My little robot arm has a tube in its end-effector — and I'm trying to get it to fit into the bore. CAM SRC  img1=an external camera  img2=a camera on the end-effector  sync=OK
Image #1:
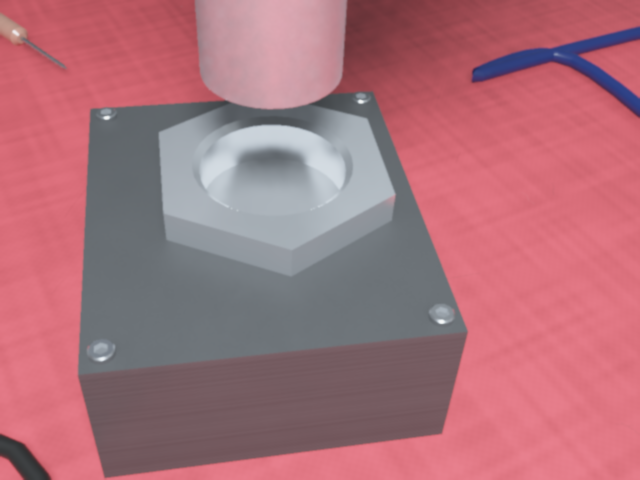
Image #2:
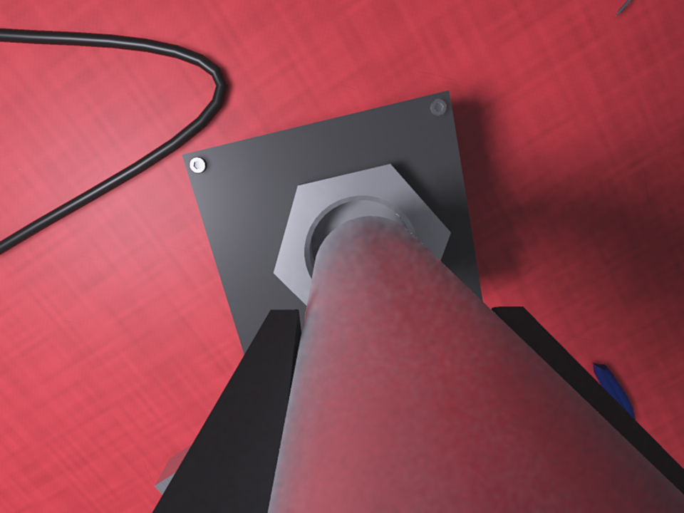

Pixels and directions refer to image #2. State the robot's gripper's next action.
It's lined up and straight, so push it straight in.

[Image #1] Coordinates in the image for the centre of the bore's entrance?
(273, 162)

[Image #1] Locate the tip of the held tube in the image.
(271, 68)

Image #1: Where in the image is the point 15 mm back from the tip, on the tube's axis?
(271, 16)

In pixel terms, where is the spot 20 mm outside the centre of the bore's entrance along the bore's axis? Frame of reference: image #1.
(273, 103)

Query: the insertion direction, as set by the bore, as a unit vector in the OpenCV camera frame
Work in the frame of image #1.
[-0.04, 0.73, 0.69]

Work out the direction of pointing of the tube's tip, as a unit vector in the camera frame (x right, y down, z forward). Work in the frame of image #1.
[-0.04, 0.73, 0.68]

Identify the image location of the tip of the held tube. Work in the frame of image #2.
(370, 271)

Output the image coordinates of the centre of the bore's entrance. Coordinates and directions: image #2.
(361, 253)

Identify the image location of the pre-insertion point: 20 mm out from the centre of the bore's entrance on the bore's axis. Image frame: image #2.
(364, 265)

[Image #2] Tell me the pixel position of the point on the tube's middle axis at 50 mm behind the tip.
(389, 331)

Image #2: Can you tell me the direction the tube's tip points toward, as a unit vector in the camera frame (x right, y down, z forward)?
[-0.02, -0.23, 0.97]

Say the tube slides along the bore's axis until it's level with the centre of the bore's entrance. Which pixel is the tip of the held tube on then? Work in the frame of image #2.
(364, 251)

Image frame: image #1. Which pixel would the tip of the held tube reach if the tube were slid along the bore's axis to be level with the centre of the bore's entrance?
(271, 160)
